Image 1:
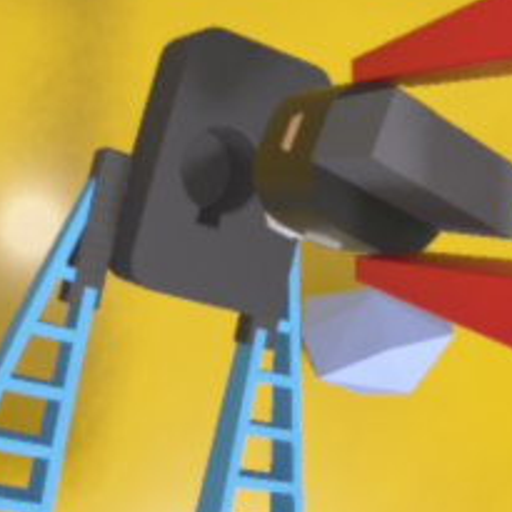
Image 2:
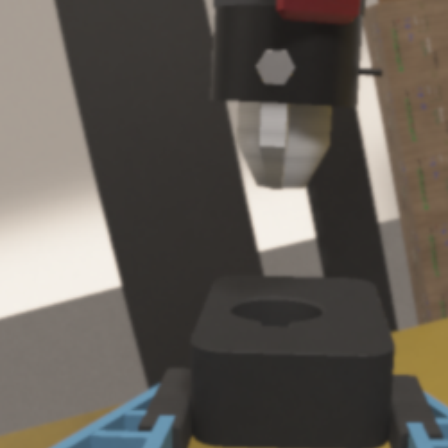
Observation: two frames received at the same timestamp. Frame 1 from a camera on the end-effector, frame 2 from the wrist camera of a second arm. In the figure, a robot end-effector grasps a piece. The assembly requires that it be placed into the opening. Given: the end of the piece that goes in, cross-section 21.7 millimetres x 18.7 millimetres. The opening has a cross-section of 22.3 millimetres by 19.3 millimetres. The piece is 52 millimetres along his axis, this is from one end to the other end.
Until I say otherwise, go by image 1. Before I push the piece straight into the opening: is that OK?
Not yet. Twist the piece 8° counterclockwise, as seen from its rear end. Then guide it straight in.
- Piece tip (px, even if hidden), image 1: (279, 170)
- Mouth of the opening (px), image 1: (223, 169)
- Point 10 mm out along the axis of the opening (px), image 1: (243, 169)
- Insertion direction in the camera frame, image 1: [-0.52, -0.02, 0.85]
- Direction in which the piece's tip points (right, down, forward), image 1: [-0.55, 0.00, 0.84]
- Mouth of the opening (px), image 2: (276, 308)
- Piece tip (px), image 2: (280, 186)
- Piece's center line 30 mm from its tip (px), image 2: (288, 38)
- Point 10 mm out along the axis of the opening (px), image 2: (277, 261)
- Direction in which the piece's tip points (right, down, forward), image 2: [-0.06, 0.96, 0.29]
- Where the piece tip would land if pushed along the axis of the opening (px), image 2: (277, 308)
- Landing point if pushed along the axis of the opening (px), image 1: (224, 169)
